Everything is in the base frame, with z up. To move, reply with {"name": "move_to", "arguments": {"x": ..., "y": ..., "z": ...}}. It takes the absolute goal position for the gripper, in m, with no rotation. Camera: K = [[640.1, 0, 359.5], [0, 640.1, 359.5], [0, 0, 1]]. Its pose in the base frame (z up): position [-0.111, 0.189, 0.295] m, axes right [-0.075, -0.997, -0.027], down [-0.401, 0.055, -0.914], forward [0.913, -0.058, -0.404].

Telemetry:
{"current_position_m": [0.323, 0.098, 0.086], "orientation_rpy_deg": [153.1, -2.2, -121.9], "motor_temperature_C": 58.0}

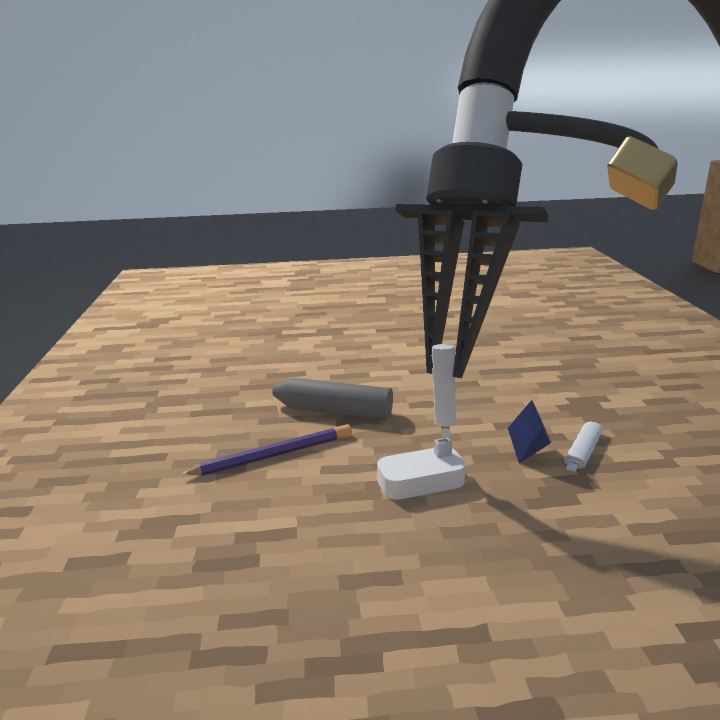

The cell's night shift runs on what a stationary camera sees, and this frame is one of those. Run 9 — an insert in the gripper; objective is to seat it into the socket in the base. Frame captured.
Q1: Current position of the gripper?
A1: [0.323, 0.098, 0.086]
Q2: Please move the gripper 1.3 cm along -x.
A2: {"name": "move_to", "arguments": {"x": 0.310, "y": 0.098, "z": 0.086}}
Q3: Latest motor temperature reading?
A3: 58.0 C
